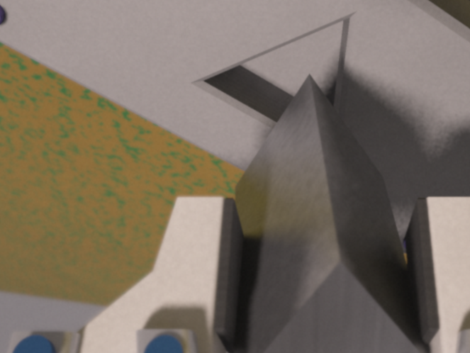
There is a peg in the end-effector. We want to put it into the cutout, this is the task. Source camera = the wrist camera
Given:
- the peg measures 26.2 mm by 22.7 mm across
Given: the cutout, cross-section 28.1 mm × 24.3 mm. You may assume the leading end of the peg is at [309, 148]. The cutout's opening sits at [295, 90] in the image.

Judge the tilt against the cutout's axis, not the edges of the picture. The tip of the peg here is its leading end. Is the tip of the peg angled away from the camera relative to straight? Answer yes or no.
no
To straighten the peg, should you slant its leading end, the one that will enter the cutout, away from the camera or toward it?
away
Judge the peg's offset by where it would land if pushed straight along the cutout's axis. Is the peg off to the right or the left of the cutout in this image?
The right
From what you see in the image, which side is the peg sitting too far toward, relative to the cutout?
The right
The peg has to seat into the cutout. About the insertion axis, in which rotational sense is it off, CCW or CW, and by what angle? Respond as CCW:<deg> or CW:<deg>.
CCW:35
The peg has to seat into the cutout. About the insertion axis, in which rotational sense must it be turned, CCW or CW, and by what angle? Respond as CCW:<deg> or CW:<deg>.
CW:35
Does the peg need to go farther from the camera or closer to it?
Closer to the camera, by 6 mm.
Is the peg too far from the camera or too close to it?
Too far from the camera, by 6 mm.
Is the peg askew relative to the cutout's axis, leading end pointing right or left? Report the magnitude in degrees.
left, 6°
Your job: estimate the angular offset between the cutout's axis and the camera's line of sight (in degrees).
31°
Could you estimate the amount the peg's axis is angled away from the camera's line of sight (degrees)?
40°
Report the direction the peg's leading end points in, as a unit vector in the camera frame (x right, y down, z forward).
[-0.10, -0.58, 0.81]
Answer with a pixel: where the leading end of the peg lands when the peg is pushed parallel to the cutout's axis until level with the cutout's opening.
[310, 121]
